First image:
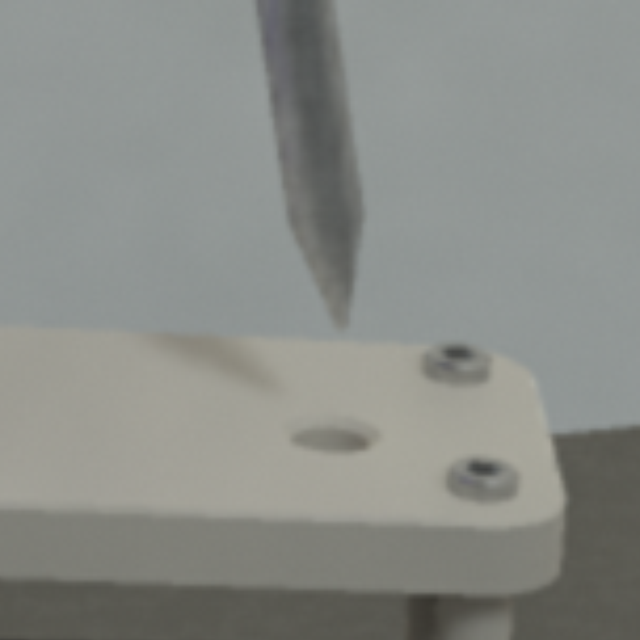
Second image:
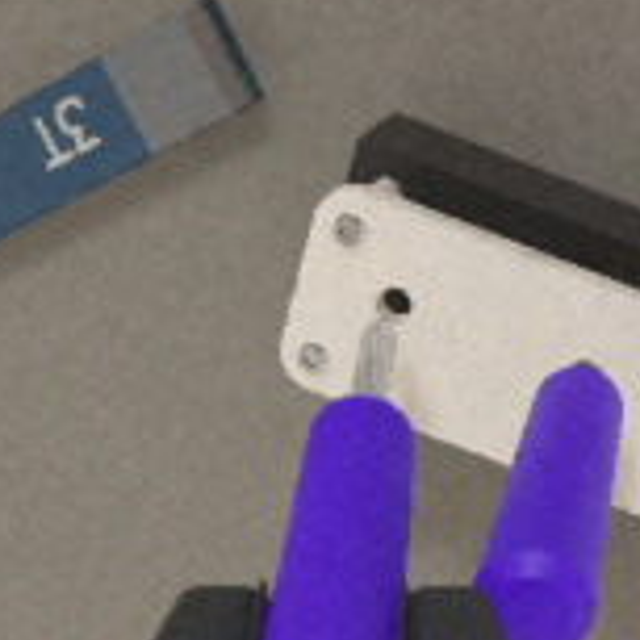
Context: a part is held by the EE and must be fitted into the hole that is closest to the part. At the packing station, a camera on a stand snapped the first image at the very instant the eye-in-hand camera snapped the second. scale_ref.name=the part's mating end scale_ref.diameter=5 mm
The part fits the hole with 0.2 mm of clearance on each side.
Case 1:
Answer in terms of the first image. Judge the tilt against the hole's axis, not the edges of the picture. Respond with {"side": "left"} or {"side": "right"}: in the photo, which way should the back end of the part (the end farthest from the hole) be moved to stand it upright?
{"side": "right"}

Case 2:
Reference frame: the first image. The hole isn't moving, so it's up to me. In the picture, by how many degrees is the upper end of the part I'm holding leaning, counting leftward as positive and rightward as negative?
11°
